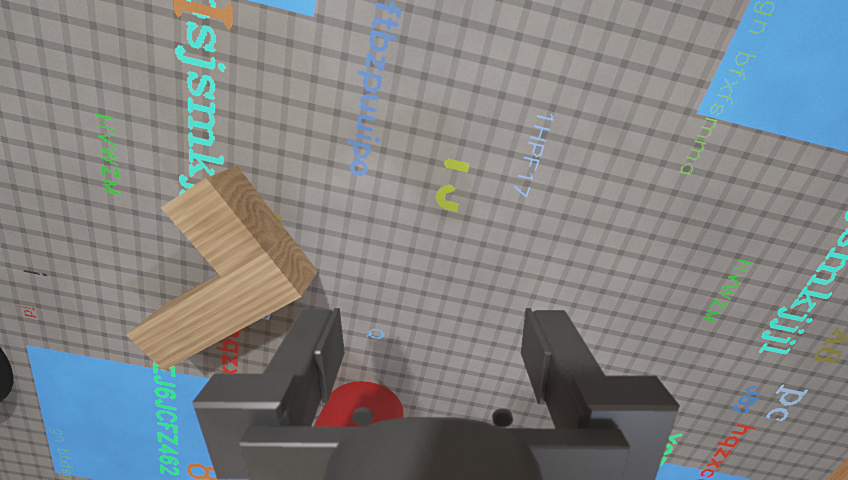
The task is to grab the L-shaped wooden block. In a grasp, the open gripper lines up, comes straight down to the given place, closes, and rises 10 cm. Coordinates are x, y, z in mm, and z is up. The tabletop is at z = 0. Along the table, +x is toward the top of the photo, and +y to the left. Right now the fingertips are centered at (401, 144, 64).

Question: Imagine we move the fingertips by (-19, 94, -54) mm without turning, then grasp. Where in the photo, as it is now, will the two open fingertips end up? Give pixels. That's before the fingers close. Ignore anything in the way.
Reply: (204, 299) and (332, 299)

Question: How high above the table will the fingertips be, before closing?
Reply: 9 mm

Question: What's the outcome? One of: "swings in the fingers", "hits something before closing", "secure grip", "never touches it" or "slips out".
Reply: hits something before closing
